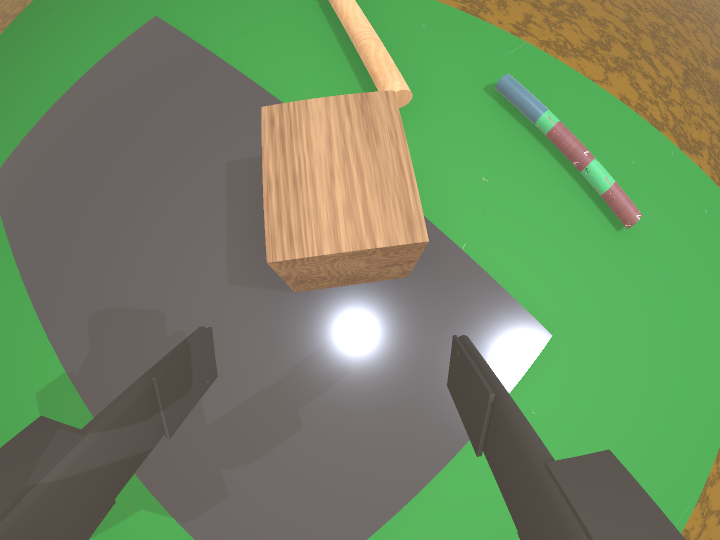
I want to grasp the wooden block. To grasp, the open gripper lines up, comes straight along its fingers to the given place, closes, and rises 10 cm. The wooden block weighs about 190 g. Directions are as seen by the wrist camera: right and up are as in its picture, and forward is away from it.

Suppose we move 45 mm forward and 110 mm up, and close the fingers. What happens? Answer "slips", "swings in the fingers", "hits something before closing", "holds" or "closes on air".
holds

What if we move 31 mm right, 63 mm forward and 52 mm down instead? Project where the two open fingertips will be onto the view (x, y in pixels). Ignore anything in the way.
(322, 421) and (471, 420)

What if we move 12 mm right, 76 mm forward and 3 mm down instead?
(288, 327) and (436, 331)

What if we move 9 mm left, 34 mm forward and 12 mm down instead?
(227, 360) and (410, 368)

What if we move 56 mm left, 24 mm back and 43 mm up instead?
(53, 229) and (264, 224)
